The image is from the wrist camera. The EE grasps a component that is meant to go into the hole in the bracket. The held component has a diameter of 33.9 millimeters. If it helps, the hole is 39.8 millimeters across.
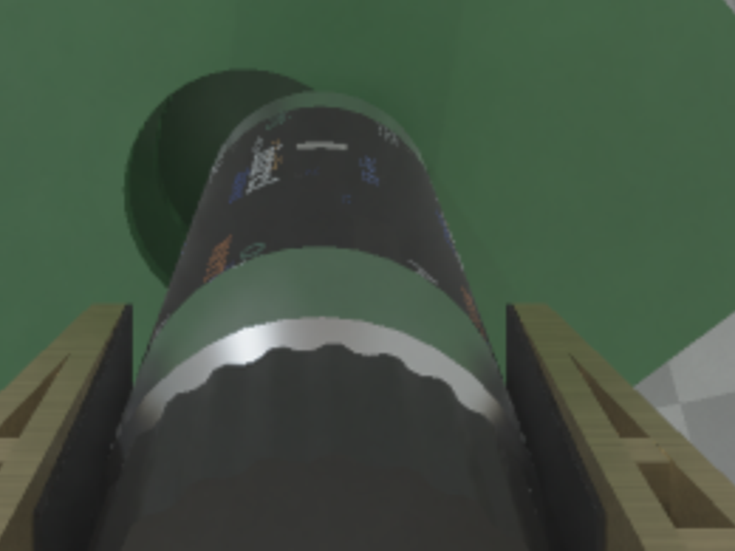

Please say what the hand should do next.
Swing the component's back end 5° left, pivoting on its leading end. Move the component 10.7 mm left and 4.6 mm to the far side. Then guide it straight in.
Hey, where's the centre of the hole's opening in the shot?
(247, 195)
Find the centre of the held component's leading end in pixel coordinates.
(319, 199)
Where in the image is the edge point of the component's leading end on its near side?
(351, 106)
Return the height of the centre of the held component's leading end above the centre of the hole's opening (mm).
2.6
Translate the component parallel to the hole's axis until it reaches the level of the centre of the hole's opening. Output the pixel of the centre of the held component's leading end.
(320, 192)
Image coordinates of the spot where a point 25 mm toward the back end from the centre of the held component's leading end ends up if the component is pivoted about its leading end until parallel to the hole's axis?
(301, 274)
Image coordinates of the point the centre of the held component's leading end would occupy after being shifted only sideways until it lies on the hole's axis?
(244, 201)
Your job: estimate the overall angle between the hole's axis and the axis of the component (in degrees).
5
